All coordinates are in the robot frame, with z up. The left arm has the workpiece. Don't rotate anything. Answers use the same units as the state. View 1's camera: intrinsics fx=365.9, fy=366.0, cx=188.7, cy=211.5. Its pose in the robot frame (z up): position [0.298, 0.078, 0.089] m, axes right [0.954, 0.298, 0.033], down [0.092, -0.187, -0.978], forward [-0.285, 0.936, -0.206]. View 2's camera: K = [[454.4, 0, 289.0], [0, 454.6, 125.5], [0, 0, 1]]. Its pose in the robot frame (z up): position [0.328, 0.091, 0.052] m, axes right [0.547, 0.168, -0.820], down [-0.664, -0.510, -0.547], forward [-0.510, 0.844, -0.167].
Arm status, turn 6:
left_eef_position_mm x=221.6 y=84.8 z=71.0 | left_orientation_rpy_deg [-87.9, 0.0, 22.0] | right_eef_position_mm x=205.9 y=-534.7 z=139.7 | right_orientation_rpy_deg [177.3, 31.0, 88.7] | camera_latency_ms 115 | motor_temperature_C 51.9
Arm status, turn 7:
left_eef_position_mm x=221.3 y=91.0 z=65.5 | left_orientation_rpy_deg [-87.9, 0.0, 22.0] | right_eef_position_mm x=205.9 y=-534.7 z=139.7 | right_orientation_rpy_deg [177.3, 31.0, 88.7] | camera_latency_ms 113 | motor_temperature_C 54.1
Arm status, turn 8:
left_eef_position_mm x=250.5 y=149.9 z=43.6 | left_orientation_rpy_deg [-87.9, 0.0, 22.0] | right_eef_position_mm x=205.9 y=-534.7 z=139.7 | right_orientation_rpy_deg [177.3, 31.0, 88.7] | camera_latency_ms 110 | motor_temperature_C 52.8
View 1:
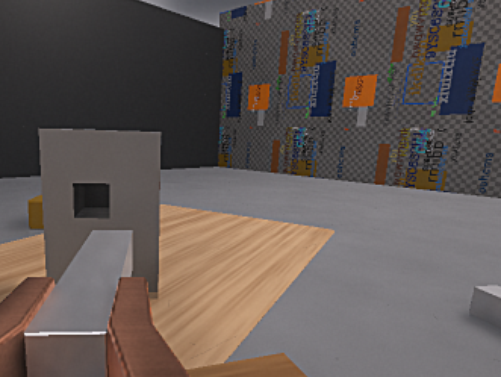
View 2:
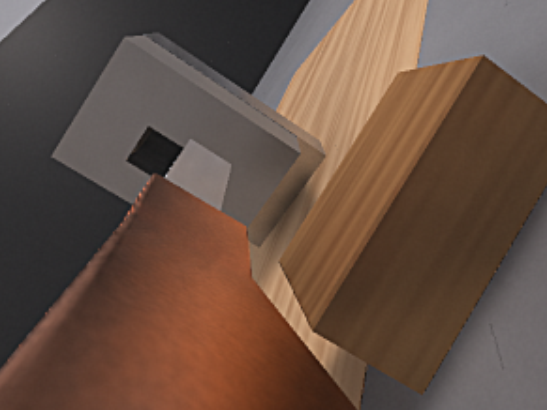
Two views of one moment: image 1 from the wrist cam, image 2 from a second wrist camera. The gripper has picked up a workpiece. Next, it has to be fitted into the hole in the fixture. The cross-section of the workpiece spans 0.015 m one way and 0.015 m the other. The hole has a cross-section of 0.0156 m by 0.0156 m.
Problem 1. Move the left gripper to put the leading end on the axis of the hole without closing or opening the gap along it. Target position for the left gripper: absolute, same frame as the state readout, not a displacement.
x=239.5 y=145.4 z=57.9
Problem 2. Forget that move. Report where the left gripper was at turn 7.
x=221.3 y=91.0 z=65.5
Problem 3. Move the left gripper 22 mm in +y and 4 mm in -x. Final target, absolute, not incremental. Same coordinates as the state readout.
x=246.5 y=171.9 z=43.6
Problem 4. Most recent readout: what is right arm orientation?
[177.3, 31.0, 88.7]
